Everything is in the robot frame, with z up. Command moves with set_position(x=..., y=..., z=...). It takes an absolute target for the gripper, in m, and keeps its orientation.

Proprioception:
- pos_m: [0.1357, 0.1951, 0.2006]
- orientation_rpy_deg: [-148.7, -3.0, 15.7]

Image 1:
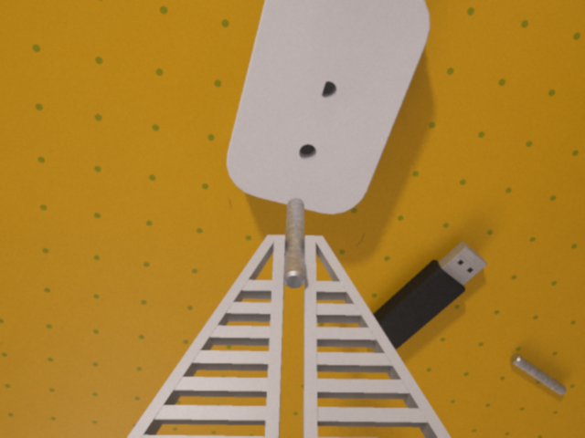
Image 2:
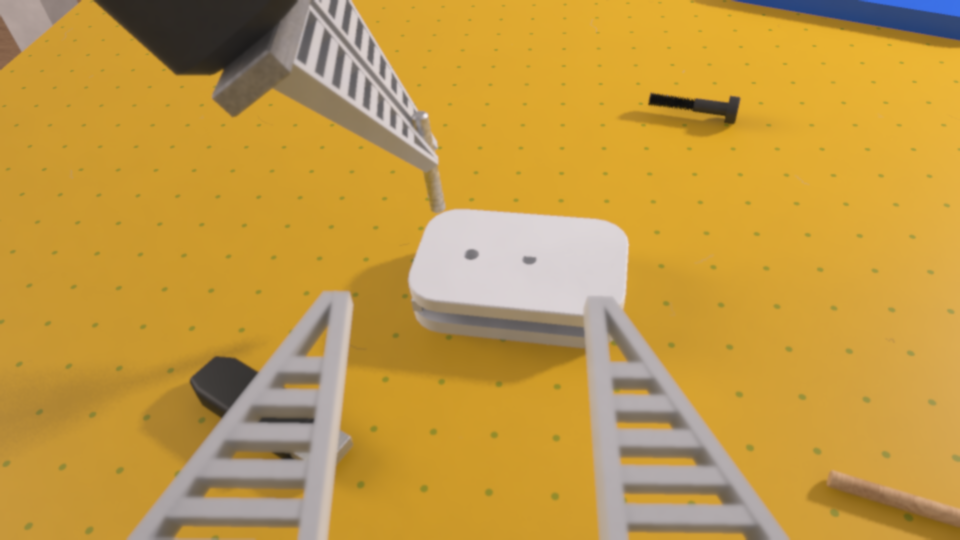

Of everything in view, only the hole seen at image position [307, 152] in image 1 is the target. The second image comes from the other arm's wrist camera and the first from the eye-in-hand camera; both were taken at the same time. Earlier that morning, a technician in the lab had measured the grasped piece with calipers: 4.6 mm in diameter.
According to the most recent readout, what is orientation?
[-148.7, -3.0, 15.7]

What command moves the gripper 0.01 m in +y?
set_position(x=0.1357, y=0.2051, z=0.2006)
